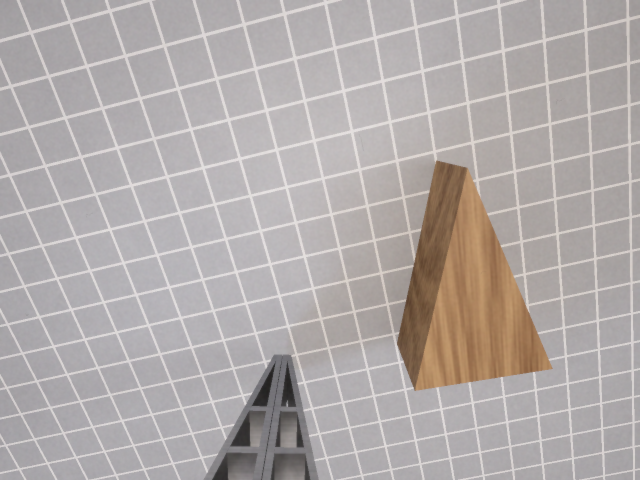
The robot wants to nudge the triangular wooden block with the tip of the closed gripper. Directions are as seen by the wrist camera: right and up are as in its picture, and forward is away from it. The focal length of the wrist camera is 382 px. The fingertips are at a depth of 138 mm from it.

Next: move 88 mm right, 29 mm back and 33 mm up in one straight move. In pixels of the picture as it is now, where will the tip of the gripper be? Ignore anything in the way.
(579, 292)

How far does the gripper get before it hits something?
About 45 mm
